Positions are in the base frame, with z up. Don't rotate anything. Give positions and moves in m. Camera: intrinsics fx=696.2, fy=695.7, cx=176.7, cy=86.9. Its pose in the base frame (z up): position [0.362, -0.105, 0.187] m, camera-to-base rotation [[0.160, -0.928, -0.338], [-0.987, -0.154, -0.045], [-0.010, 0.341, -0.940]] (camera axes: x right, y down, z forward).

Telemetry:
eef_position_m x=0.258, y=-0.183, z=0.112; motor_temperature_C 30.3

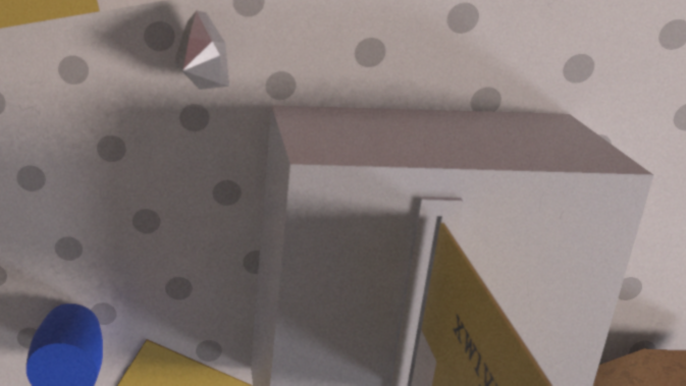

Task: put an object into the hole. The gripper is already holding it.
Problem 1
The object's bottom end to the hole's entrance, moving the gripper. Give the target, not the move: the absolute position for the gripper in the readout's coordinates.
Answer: x=0.258, y=-0.183, z=0.110
